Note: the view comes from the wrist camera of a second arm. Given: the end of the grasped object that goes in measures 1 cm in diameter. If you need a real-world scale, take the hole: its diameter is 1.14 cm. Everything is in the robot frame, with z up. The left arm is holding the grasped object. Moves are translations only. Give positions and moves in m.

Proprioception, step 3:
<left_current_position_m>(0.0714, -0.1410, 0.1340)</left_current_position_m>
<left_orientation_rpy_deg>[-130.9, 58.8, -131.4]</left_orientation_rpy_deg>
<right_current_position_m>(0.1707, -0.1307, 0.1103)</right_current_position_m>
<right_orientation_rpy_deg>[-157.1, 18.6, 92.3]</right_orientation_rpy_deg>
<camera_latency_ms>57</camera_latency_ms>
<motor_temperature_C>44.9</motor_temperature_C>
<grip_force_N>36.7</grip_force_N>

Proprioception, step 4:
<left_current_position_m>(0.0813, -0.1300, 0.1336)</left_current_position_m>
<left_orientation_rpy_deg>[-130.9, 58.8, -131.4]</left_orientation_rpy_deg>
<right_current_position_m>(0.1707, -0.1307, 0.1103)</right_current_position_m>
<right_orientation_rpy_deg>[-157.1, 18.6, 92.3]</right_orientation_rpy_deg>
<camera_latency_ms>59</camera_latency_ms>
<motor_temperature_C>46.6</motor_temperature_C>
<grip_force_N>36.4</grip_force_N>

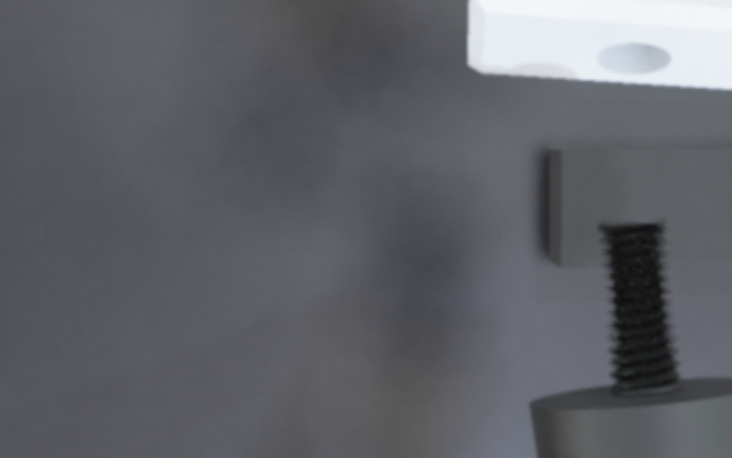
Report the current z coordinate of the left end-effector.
0.1336 m
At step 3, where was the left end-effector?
(0.0714, -0.1410, 0.1340)
